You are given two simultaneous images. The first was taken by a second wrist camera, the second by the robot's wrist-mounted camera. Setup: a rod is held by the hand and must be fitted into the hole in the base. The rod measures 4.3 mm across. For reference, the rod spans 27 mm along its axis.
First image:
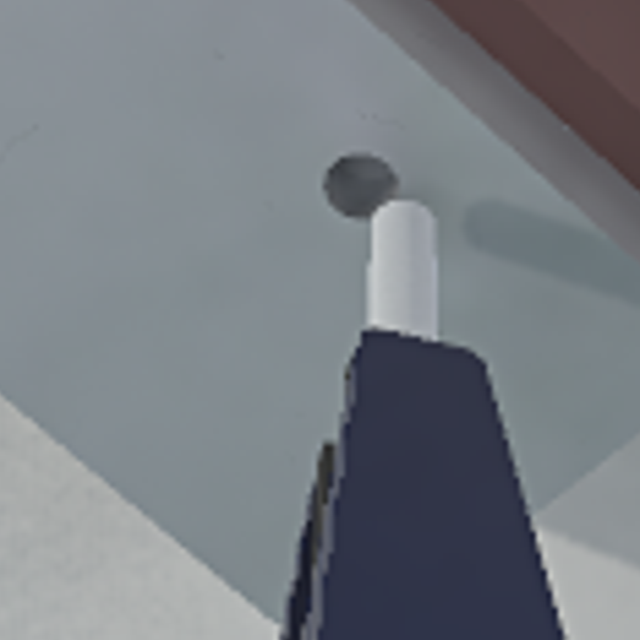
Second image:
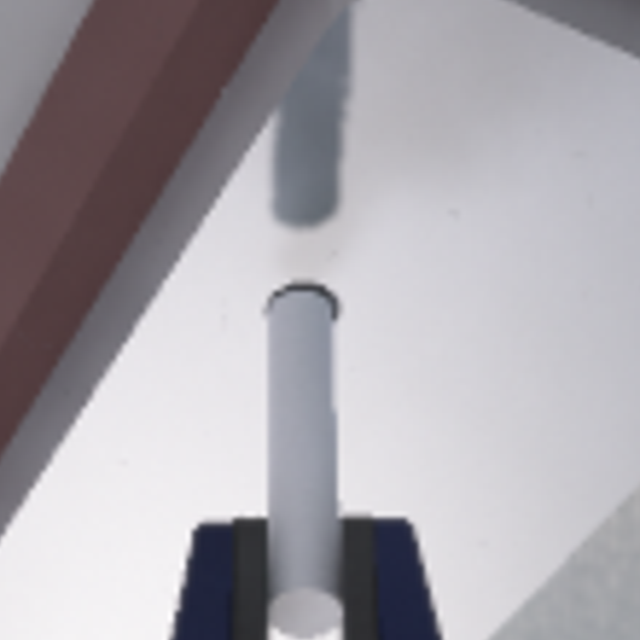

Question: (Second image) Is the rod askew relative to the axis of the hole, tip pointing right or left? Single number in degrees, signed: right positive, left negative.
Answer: 2
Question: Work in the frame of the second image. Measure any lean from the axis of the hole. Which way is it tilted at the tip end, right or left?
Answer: right
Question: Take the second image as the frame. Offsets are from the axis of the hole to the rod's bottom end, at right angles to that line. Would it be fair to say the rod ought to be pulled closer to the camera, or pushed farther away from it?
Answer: pushed
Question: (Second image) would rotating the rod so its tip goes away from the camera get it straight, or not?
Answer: no
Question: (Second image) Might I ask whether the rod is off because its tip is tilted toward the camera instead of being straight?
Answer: No
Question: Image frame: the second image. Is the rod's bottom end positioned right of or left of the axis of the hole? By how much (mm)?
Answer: Left, 0.2 mm
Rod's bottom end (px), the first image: (403, 227)
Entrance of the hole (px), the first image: (361, 187)
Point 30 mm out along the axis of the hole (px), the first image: (310, 457)
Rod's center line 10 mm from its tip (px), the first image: (403, 310)
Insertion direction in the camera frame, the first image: [0.09, -0.33, 0.94]
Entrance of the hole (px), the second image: (302, 310)
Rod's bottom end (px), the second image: (300, 315)
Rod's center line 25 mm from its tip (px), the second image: (304, 585)
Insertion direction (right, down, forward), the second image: [-0.02, -0.78, 0.63]
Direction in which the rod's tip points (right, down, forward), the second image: [0.01, -0.72, 0.69]
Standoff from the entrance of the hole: 4.0 mm
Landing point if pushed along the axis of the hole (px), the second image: (298, 275)
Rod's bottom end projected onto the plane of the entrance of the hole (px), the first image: (407, 196)
